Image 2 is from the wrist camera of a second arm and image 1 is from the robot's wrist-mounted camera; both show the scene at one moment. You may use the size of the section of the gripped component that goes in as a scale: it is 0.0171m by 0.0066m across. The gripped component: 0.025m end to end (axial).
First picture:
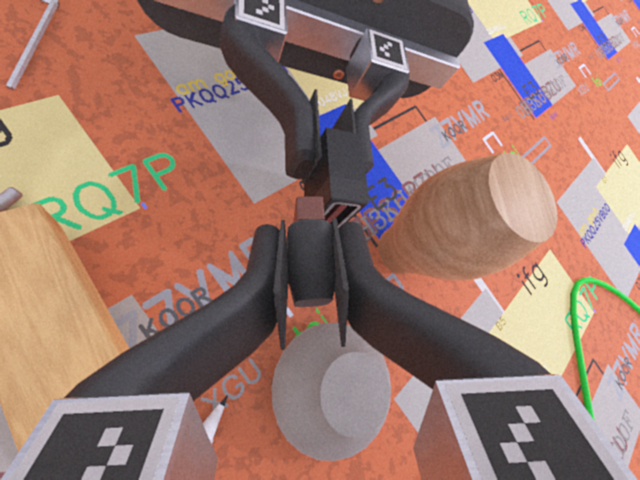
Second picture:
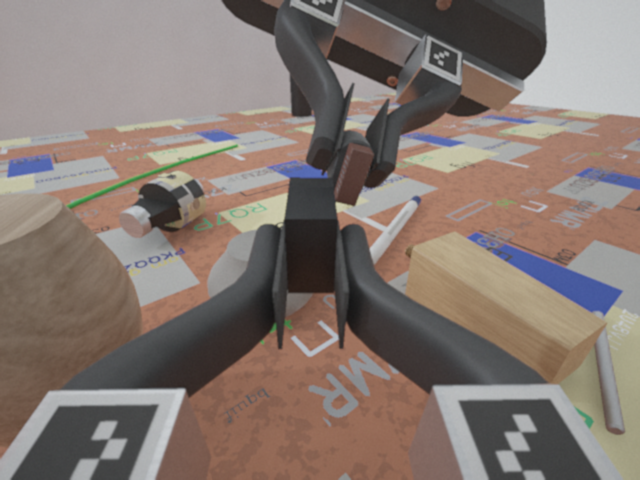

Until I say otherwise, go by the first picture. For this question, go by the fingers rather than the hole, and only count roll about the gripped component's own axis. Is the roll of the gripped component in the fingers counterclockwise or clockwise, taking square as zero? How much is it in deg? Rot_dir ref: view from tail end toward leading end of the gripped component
5.9° clockwise
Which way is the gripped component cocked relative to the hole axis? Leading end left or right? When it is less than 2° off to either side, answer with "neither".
neither
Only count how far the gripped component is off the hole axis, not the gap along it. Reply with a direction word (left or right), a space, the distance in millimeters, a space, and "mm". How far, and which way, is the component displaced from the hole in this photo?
left 8 mm
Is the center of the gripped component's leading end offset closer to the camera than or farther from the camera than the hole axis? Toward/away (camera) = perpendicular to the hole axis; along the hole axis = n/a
closer
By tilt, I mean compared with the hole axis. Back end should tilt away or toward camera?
toward
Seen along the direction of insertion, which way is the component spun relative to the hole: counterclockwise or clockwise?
It's spun counterclockwise.
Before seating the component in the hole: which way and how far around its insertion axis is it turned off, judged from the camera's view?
counterclockwise 14.1°
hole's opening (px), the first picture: [335, 217]
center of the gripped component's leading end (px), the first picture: [306, 210]
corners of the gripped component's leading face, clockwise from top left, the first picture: [296, 196], [322, 195], [315, 221], [293, 222]
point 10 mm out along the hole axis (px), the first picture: [337, 247]
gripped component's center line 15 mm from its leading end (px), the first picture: [310, 263]
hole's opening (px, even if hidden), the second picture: [311, 211]
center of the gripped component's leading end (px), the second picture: [354, 179]
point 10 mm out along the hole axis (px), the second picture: [311, 197]
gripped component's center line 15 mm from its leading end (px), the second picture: [347, 162]
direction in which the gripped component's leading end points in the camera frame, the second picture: [0.06, 0.55, -0.83]
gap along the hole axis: 3 mm
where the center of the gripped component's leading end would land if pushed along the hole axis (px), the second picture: [355, 183]
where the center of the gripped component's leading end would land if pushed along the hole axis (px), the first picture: [306, 199]
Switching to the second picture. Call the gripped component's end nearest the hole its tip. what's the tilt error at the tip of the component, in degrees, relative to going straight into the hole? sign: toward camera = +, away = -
+1.6°
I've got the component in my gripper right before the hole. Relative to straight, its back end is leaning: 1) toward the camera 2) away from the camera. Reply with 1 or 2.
2
